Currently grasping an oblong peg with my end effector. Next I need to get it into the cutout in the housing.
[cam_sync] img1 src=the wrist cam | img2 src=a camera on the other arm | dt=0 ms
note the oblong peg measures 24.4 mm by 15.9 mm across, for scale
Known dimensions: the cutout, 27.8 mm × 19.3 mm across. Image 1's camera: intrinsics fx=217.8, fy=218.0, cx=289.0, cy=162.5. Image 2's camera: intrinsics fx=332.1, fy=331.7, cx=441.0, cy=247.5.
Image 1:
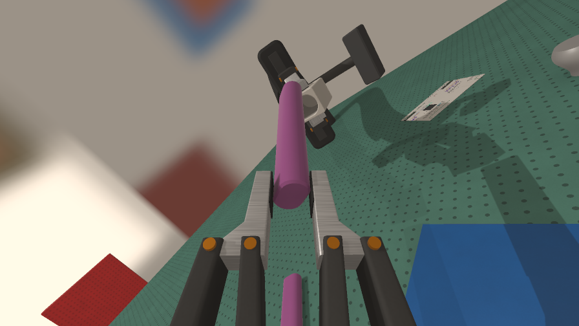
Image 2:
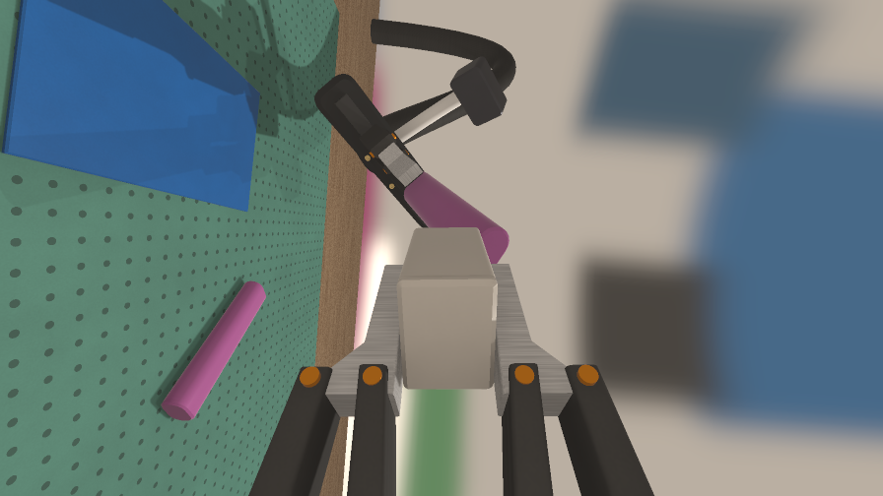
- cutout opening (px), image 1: (303, 108)
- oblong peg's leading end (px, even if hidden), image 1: (290, 94)
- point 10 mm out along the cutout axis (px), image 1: (300, 111)
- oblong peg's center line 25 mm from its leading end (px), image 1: (290, 109)
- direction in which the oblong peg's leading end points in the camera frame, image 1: [0.00, -0.71, 0.71]
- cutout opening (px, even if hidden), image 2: (446, 268)
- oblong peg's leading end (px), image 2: (488, 253)
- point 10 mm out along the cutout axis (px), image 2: (446, 258)
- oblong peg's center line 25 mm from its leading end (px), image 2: (464, 231)
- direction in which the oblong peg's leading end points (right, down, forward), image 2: [0.34, 0.41, -0.85]
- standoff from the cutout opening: 11.7 mm
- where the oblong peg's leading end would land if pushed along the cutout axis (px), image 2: (492, 264)
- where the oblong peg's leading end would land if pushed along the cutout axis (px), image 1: (294, 90)

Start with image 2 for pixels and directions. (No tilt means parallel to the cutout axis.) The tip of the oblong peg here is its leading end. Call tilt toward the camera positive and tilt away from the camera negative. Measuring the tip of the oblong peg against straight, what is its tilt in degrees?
-11°

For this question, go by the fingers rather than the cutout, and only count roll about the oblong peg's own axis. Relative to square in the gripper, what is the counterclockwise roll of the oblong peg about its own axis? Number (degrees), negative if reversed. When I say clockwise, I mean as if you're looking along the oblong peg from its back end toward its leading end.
-20

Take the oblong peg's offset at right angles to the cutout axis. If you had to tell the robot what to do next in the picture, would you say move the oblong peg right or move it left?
I'd say move it left.

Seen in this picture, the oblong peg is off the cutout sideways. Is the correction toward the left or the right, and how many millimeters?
Toward the left, 17.5 mm

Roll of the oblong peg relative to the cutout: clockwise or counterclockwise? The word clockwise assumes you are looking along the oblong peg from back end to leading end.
counterclockwise

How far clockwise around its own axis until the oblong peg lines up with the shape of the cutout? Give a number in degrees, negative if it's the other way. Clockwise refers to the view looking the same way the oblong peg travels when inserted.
33
